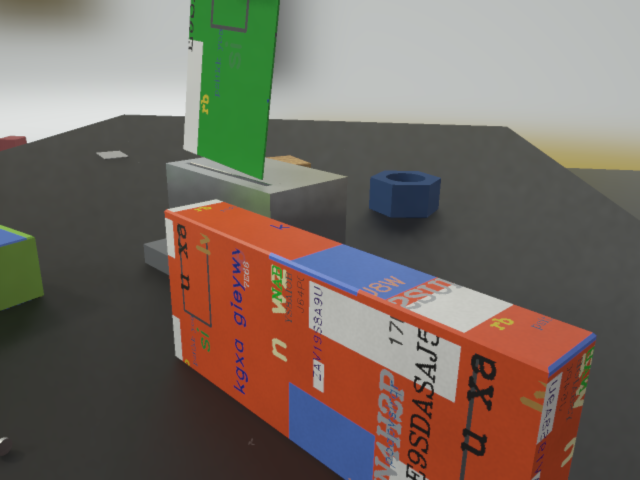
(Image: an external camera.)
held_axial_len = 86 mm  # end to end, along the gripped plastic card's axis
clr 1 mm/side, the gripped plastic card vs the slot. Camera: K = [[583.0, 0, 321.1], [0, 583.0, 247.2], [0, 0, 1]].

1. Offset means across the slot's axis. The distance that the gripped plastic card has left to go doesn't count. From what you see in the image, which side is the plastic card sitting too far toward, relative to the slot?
The left
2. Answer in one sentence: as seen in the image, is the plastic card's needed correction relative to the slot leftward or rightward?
Its needed correction is rightward.
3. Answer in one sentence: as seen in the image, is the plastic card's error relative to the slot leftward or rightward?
Its error is leftward.
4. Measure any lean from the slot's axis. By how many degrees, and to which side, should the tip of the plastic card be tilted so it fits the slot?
6° to the right
